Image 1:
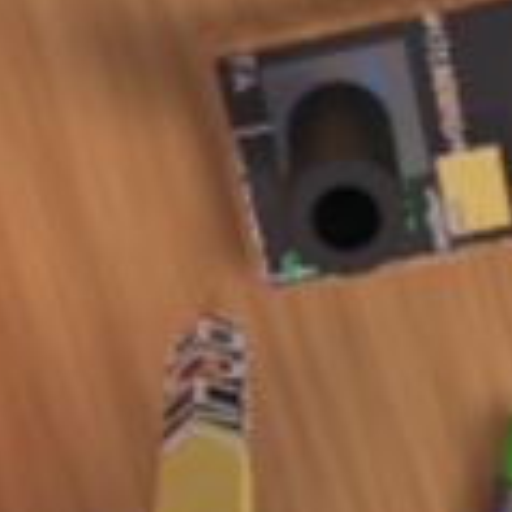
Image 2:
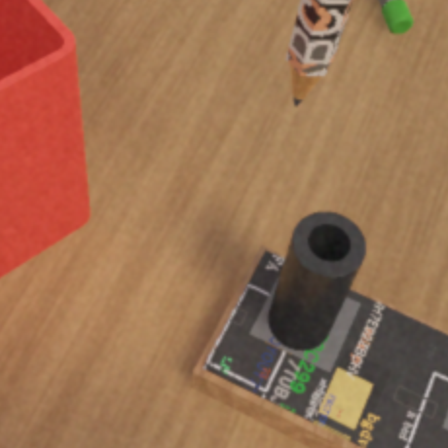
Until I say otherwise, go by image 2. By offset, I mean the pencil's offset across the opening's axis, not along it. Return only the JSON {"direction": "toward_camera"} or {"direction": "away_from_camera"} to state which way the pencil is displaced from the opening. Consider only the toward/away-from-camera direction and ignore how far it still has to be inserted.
{"direction": "away_from_camera"}

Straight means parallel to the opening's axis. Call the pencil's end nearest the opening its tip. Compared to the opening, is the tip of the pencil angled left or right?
Left.

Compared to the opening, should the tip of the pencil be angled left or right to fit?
Right.

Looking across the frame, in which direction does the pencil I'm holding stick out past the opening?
To the left.
